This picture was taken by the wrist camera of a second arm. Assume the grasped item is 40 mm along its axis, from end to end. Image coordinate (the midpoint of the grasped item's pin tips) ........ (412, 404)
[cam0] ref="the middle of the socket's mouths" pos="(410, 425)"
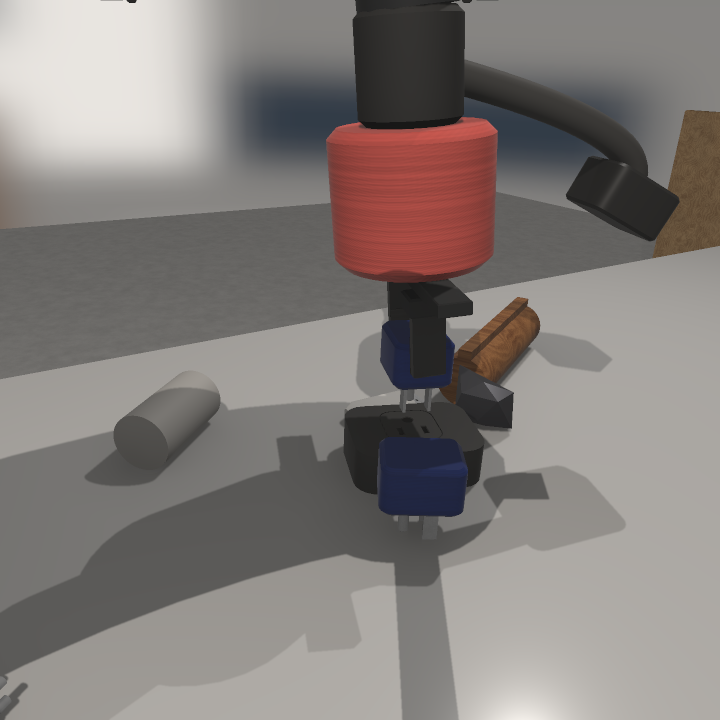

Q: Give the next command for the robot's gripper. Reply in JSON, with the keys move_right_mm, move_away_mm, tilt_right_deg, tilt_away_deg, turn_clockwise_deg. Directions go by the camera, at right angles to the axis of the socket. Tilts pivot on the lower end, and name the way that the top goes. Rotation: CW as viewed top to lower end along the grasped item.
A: {"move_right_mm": -0.1, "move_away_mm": 0.3, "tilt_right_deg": 0, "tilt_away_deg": 0, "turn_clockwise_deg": 0}
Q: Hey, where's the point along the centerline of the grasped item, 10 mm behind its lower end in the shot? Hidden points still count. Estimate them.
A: (413, 386)
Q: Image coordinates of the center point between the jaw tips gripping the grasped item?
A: (415, 356)
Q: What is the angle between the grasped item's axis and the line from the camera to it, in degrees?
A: 63
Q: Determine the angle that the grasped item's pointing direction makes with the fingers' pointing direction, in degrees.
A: 5
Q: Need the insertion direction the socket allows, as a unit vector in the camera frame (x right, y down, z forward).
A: [-0.04, 0.92, 0.40]
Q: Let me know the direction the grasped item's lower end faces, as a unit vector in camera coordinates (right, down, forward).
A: [-0.04, 0.92, 0.40]
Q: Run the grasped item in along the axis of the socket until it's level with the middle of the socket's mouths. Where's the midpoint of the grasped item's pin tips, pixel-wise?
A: (410, 425)
